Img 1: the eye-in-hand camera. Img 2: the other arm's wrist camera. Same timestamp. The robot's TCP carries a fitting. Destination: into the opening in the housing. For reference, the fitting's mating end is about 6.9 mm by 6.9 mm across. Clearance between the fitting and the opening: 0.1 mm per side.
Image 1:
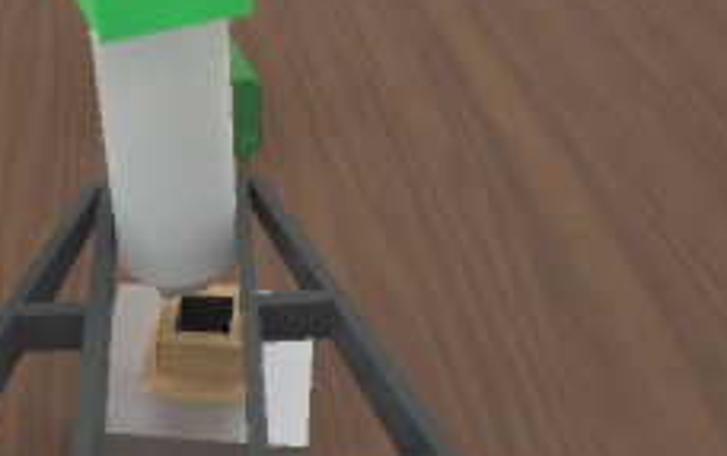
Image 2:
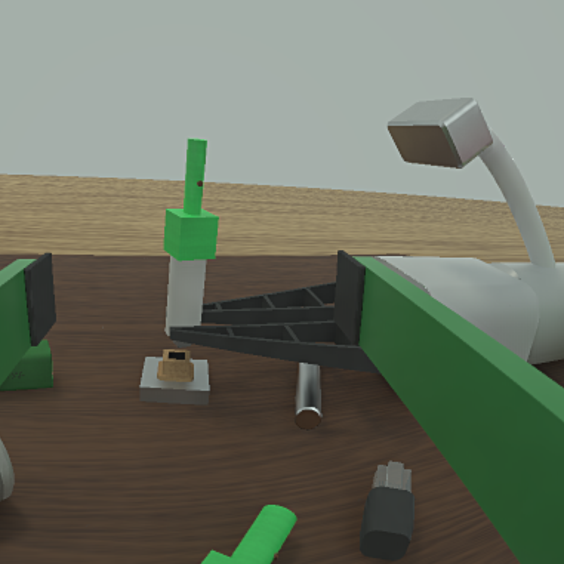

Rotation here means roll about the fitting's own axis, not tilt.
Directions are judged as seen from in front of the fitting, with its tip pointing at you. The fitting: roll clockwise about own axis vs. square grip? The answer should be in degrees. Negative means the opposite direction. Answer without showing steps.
+17
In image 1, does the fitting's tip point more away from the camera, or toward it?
Away
